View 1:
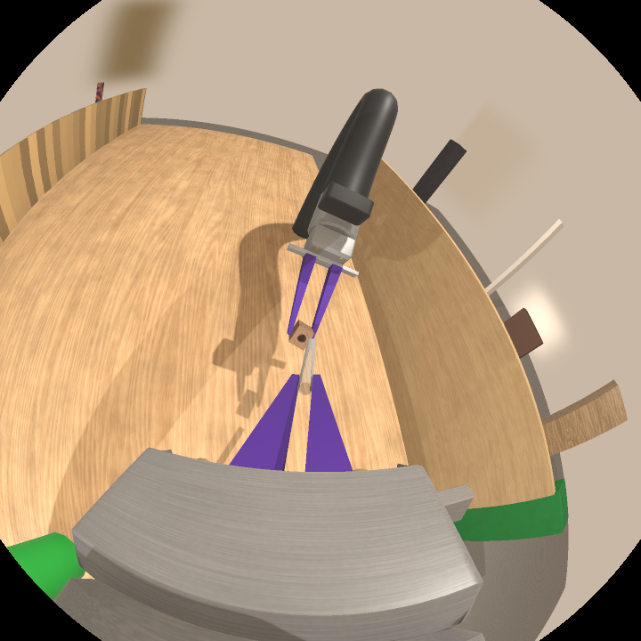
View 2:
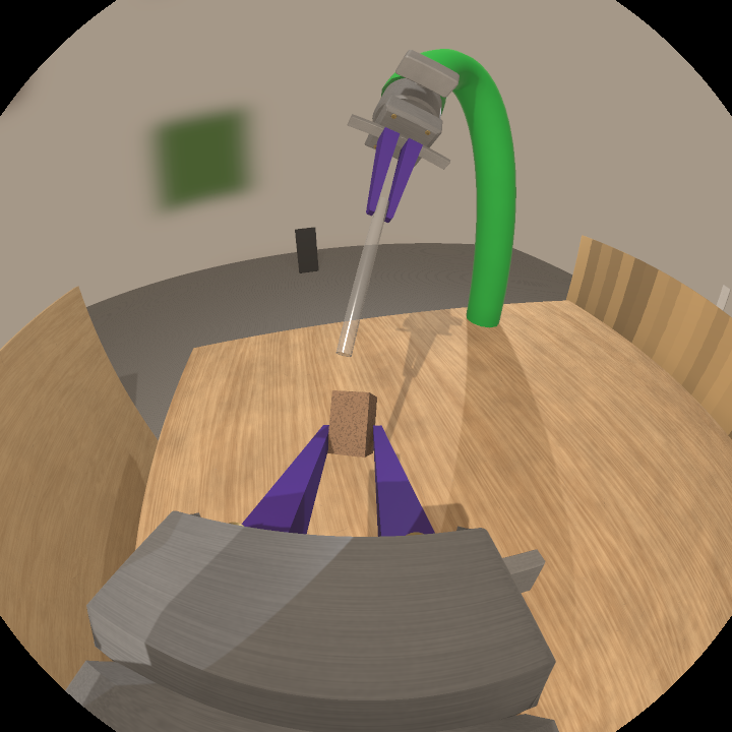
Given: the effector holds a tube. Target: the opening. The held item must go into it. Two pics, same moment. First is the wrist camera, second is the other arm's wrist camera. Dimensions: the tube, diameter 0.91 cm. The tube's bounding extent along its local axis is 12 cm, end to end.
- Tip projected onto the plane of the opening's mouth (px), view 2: [340, 392]
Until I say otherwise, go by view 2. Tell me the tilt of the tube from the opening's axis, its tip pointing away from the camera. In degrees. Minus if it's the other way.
1
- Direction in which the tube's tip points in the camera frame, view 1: [0.00, -0.14, 0.99]
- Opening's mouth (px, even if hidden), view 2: [355, 393]
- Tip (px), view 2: [343, 354]
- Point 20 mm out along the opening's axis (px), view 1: [302, 343]
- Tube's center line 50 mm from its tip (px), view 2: [362, 278]
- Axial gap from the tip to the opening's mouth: 21.4 mm
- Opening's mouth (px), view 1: [301, 338]
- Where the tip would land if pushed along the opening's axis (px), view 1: [309, 337]
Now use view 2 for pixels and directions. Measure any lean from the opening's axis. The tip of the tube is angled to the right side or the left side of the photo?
It is angled to the left side.
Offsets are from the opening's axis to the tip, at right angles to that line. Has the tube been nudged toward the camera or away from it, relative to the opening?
Toward it
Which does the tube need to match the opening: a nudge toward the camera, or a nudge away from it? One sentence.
It needs a nudge away from the camera.
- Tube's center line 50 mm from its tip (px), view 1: [309, 355]
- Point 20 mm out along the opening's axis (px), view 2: [357, 359]
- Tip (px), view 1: [311, 342]
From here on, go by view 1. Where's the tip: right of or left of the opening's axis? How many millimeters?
Right, 9.1 mm
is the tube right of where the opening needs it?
yes
